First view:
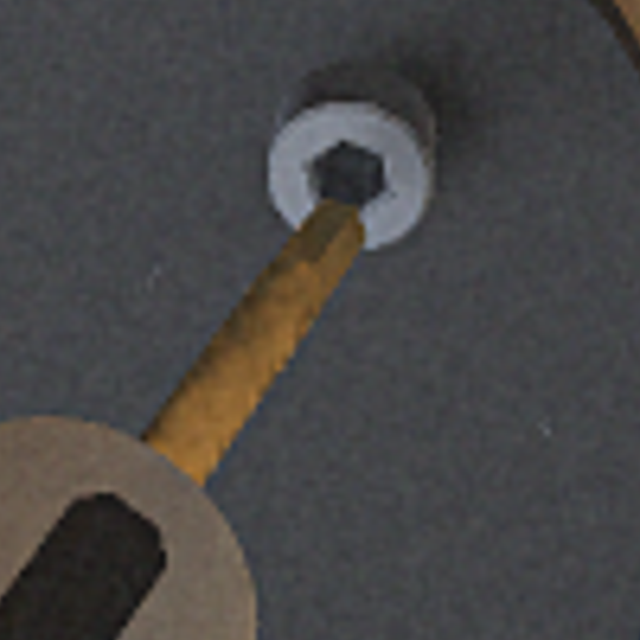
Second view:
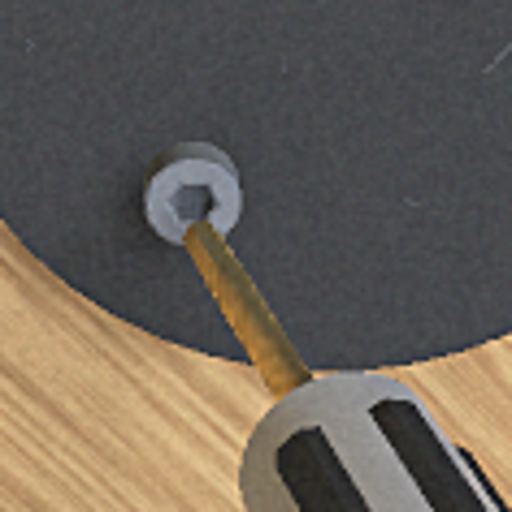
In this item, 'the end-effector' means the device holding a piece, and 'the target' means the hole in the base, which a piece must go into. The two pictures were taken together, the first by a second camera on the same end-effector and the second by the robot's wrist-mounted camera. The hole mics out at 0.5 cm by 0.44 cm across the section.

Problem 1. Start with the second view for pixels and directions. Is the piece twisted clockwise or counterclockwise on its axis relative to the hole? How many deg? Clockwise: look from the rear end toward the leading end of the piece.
Counterclockwise, 10°
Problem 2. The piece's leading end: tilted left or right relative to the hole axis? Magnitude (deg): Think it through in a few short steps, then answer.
Leading end at (200, 235)
50 mm back along its center line: (342, 467)
If it were straight, that would be at (221, 453)
The difference has a component of 119.7 px right
At about 11.27 px/mm, that's 119.7 / 11.27 = 10.6 mm
Its rear end leans asin(10.6 / 50) = 12° that way, so its leading end points left
Final answer: Left, 12°
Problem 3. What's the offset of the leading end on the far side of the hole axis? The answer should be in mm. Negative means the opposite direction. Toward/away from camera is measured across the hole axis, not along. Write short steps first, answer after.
The second view: leading end at (200, 235), hole at (193, 204)
The first view: leading end at (336, 227), hole at (349, 179)
Let g be the gap along the axis, d the offset away from the second view's camera, and s the offset to the right in the second view
s ≈ 0.4 mm
In the second view it looks 3.3 mm out along the axis: 0.38 g + 0.92 d = 3.3
In the first view it looks 3.0 mm out along the axis: 0.47 g - 0.88 d - 0.04 s = 3.0
Solving: g = 7.4 mm, d = 0.5 mm
Final answer: +0.5
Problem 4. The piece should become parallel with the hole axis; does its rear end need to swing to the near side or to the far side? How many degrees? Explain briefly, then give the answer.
Leading end at (200, 235)
50 mm back along its center line: (342, 467)
If it were straight, that would be at (221, 453)
The difference has a component of 35.2 px to the far side
At about 9.82 px/mm, that's 35.2 / 9.82 = 3.6 mm
Its rear end leans asin(3.6 / 50) = 4° that way, so its leading end points to the near side
Final answer: Near side, 4°
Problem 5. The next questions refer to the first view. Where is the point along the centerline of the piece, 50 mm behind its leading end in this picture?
(68, 605)
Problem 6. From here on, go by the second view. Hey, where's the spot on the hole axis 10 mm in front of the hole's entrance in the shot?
(196, 240)
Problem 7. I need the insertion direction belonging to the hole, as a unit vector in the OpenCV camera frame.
[-0.20, -0.33, 0.92]
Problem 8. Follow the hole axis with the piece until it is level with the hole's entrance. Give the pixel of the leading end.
(197, 209)
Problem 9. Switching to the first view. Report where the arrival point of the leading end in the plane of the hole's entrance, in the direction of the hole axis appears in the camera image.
(344, 170)
